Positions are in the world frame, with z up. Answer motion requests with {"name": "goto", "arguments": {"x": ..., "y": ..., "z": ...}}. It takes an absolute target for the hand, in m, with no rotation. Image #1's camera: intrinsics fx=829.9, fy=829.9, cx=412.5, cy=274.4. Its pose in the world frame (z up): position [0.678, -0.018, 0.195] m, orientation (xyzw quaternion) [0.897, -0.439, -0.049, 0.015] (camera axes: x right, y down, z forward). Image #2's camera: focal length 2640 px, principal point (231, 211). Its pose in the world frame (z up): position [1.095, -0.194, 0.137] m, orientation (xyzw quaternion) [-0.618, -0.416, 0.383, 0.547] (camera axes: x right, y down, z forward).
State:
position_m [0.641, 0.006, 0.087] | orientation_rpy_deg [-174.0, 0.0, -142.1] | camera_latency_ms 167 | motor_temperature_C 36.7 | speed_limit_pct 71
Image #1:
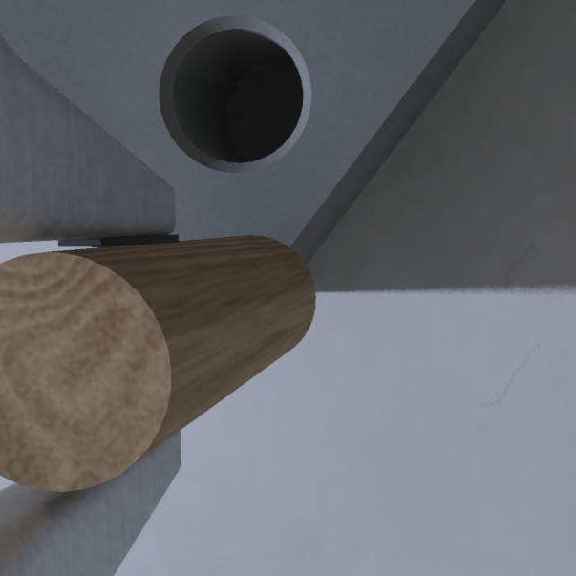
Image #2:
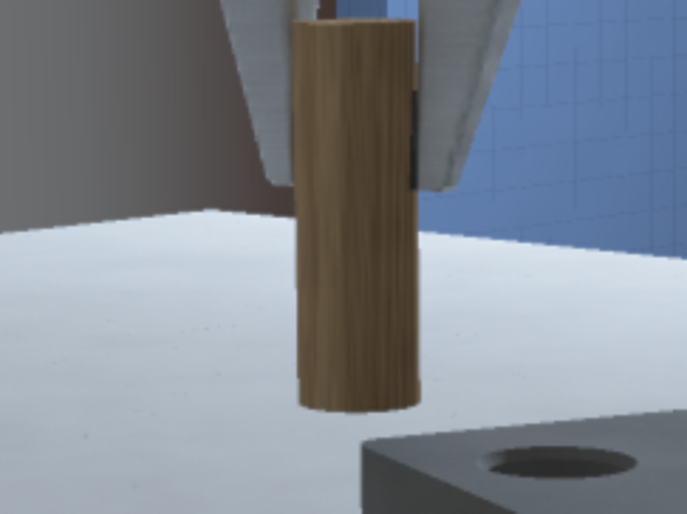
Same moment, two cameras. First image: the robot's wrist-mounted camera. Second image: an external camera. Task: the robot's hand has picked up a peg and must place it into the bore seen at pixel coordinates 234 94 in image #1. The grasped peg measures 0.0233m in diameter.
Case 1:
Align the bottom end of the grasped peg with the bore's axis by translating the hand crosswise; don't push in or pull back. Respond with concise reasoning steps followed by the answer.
Now at [0.641, 0.006, 0.087]
Move by [0.027, 0.028, 0.000]
x: 0.641 + 0.027 = 0.668
y: 0.006 + 0.028 = 0.034
z: 0.087 + 0.000 = 0.087
Answer: {"name": "goto", "arguments": {"x": 0.668, "y": 0.034, "z": 0.087}}

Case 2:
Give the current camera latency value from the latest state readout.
167 ms

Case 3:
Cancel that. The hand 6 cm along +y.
{"name": "goto", "arguments": {"x": 0.641, "y": 0.066, "z": 0.087}}
